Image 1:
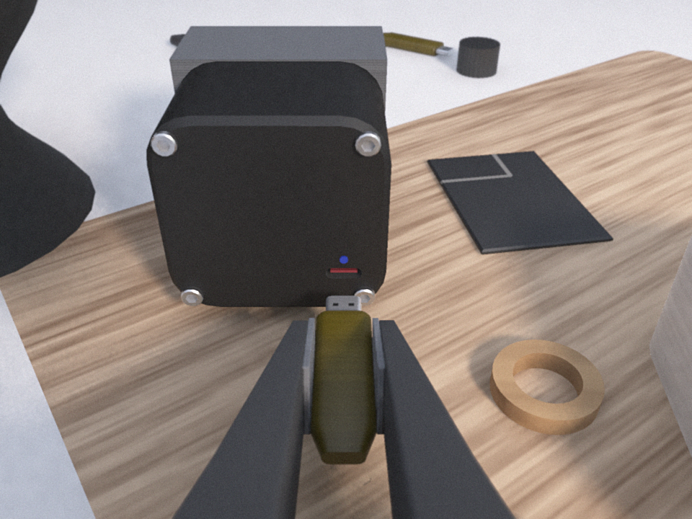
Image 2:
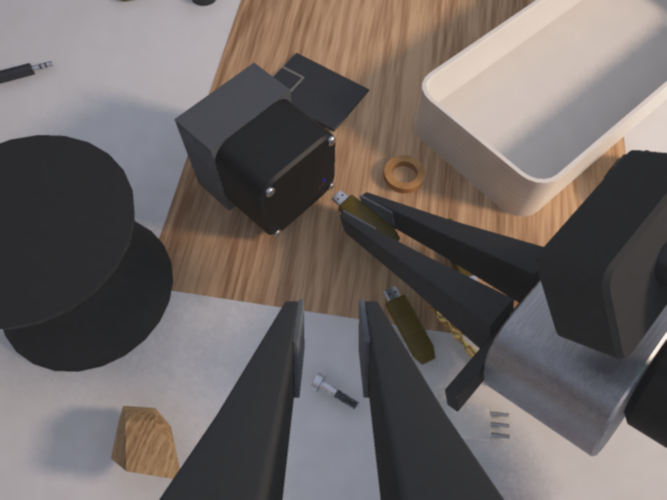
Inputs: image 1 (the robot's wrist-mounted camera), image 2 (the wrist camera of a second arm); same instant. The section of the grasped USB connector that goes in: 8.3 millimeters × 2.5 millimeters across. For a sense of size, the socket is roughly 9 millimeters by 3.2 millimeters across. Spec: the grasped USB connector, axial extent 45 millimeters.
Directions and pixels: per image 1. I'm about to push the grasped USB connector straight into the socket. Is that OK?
Yes. It's lined up and straight, so guide it straight in.
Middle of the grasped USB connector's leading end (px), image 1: (343, 299)
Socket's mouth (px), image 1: (343, 273)
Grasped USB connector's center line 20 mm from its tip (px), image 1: (343, 360)
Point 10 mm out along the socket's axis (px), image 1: (343, 299)
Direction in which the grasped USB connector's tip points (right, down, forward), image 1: [0.00, -0.59, 0.81]
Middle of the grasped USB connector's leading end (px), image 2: (336, 194)
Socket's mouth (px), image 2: (323, 184)
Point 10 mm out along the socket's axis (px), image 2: (336, 194)
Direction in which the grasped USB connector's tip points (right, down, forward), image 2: [-0.72, -0.62, 0.30]
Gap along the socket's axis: 10 mm
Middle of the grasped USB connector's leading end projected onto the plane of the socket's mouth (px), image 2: (323, 184)
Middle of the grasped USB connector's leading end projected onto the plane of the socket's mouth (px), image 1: (343, 274)
